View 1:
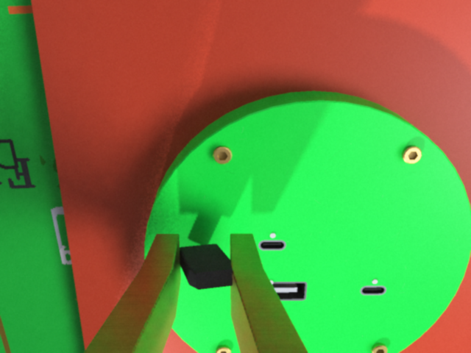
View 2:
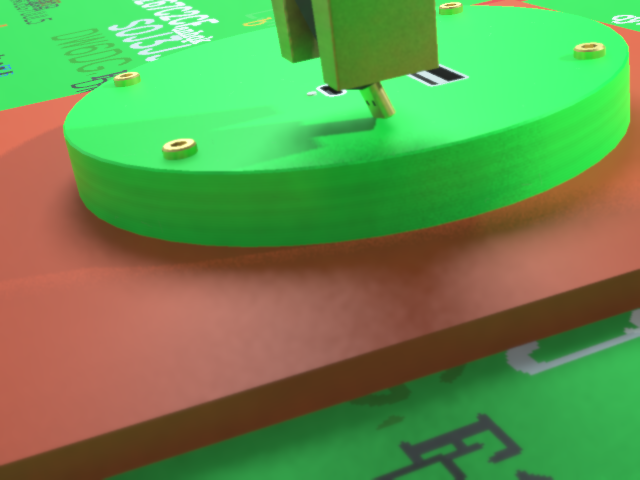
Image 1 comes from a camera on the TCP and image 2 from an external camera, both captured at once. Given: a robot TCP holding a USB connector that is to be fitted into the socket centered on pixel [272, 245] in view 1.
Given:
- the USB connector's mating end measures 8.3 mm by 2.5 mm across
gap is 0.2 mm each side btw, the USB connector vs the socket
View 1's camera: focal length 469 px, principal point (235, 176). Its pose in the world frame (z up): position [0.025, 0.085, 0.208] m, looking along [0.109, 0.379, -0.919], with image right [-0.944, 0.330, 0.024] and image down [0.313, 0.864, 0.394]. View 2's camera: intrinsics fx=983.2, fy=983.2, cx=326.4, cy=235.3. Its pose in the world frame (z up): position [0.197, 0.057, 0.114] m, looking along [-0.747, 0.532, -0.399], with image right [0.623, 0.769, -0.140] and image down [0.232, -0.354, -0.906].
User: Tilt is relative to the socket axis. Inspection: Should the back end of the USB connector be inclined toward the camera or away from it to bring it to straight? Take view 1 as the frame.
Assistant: The back end should be inclined 17° away from the camera.

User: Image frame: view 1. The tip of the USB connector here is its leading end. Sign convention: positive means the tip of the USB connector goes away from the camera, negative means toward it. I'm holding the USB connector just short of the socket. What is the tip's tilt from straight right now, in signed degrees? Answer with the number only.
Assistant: 17

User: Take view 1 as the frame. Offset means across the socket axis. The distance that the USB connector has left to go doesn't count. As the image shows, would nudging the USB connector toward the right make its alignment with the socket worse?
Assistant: No

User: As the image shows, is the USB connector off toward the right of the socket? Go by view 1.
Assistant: No

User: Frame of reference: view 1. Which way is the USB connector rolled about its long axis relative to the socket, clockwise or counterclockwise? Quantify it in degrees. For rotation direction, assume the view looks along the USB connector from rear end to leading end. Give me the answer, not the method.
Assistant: 0°

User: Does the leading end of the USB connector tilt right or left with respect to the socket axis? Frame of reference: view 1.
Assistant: left

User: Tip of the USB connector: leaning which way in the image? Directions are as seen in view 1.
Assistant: Left
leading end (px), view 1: (195, 248)
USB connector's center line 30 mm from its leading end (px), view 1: (211, 273)
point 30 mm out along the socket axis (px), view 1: (281, 296)
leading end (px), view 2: (385, 115)
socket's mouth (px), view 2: (331, 90)
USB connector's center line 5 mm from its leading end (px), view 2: (372, 91)
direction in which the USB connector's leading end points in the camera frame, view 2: [0.47, 0.84, 0.25]
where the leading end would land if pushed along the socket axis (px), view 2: (385, 121)
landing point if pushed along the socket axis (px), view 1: (195, 247)

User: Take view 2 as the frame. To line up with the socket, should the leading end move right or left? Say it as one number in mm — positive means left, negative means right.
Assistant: 9.6

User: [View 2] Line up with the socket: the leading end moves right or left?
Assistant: left

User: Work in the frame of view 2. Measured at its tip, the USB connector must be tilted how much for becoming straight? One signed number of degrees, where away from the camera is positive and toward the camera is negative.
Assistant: +7°

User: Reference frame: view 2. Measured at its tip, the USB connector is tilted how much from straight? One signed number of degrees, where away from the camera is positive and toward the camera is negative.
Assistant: -7°
